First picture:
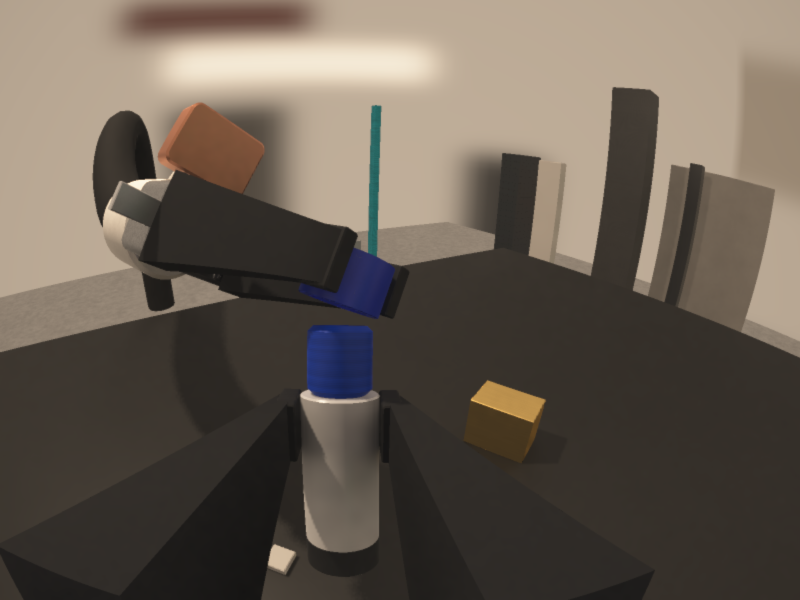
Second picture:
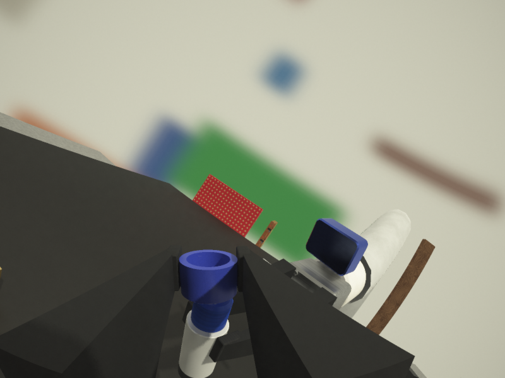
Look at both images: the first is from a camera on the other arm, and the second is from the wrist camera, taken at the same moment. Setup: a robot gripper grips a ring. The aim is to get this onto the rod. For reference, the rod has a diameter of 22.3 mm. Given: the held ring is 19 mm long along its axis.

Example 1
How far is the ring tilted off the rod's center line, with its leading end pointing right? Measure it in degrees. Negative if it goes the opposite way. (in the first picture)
-18
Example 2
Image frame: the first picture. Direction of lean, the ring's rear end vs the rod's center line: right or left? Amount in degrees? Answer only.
Right, 18°
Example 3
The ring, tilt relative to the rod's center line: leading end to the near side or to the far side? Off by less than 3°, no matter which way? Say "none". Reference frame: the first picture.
none
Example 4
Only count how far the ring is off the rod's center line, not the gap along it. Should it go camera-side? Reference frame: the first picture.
Yes.
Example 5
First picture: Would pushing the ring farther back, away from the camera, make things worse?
Yes
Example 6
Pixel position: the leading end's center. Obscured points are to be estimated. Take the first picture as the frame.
(337, 305)
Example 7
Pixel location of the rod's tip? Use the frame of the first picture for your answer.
(340, 325)
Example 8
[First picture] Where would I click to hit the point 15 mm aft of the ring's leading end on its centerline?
(352, 266)
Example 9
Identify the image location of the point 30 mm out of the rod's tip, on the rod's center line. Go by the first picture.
(342, 238)
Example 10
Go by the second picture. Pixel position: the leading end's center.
(208, 290)
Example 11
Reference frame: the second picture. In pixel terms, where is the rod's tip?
(214, 295)
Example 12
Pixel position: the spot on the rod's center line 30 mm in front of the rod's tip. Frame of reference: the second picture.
(226, 253)
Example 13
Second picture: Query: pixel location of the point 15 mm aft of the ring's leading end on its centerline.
(208, 265)
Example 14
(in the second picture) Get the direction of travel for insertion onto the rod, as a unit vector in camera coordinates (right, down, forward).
[-0.26, 0.92, 0.28]
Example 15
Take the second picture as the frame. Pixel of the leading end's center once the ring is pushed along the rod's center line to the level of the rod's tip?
(206, 299)
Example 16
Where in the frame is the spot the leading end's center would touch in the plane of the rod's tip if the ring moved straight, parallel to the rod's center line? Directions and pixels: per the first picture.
(337, 325)
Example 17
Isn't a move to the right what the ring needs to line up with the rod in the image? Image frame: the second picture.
Yes
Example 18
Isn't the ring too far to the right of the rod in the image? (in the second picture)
No
